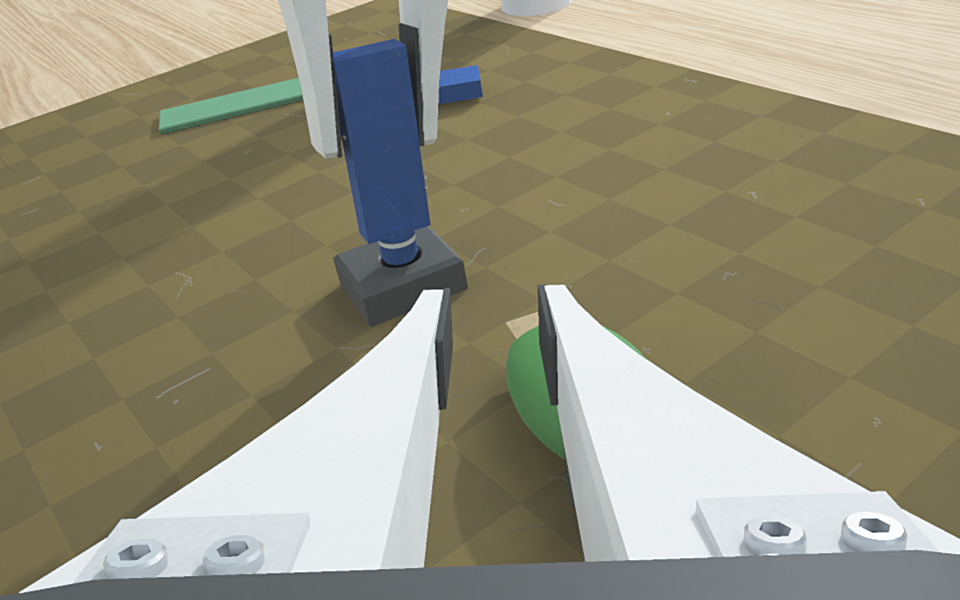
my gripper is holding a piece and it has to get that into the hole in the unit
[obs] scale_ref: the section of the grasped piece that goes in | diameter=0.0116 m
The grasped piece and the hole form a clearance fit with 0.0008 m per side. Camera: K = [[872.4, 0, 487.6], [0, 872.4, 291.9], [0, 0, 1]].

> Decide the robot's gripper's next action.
Tilt the piece's tail end 3 deg left, pivoting on its bottom. Shift the piece 4.6 mm to the far side. Then guide it straight in.
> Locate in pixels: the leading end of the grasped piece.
(399,256)
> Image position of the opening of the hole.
(400,255)
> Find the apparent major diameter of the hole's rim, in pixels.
41 px
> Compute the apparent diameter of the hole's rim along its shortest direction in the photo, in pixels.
21 px
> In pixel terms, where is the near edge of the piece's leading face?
(401,264)
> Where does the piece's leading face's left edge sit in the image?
(384,259)
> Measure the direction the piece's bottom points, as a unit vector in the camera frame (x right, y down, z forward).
[0.09, 0.84, 0.54]
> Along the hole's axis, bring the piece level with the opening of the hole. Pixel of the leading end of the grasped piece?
(401,262)
